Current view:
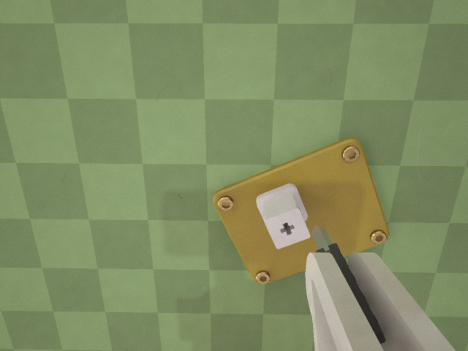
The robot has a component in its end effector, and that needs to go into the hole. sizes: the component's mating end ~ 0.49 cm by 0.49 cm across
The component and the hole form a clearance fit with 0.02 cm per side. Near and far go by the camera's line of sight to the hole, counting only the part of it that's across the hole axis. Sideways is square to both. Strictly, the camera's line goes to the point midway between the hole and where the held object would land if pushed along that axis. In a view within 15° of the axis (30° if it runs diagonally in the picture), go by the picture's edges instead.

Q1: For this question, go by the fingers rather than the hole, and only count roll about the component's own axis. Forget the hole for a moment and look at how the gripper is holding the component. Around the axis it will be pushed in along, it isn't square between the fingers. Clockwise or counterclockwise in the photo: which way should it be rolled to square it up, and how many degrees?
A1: clockwise, 27 degrees
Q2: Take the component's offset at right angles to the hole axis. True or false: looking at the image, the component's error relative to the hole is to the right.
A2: True
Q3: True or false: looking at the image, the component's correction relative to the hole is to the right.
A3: False
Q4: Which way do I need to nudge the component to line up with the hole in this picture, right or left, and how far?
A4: Left, 10.1 mm
